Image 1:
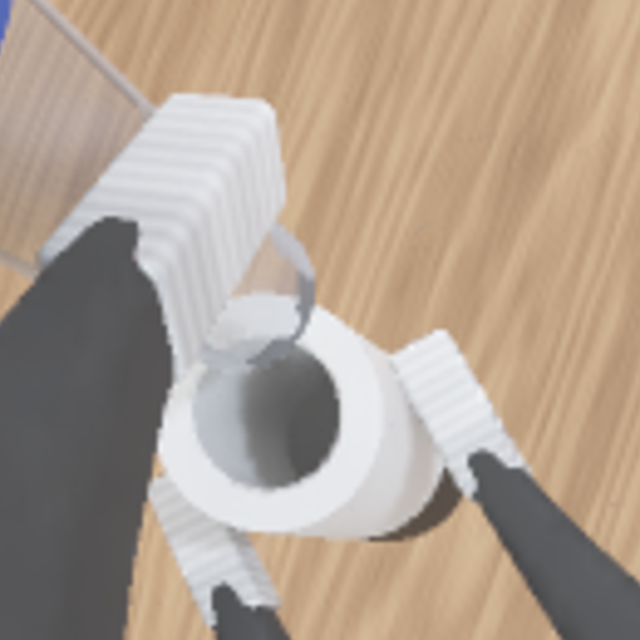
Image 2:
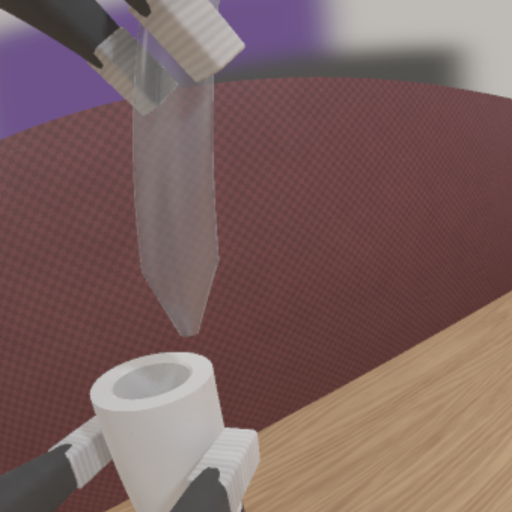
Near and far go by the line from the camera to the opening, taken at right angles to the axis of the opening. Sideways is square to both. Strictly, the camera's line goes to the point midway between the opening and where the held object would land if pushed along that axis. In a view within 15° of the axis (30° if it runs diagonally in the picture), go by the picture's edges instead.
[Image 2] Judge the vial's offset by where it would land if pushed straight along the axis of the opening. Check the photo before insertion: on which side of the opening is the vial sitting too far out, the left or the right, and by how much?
The right, 12.1 mm
